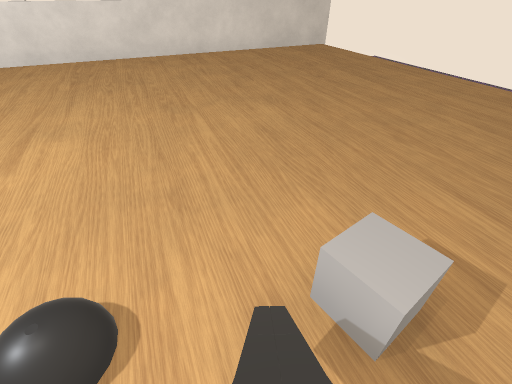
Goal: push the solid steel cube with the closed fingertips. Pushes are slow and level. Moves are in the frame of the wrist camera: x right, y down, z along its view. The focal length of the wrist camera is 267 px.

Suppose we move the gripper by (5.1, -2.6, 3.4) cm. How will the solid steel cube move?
It slides, and turns clockwise by about 30° (seen from above).

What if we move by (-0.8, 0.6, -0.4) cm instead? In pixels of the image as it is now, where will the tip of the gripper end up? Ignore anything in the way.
(249, 341)

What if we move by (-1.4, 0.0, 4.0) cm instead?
(240, 288)
